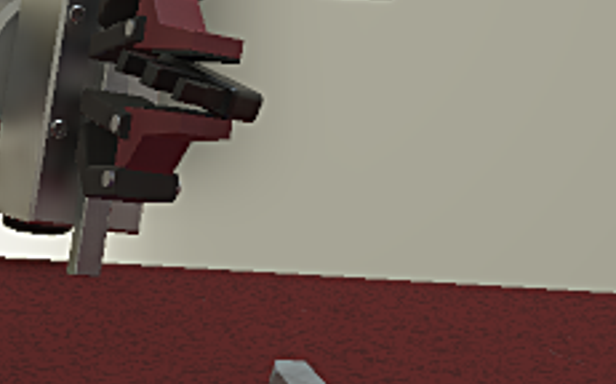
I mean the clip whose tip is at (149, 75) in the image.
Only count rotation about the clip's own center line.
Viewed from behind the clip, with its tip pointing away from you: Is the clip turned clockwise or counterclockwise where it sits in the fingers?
Counterclockwise
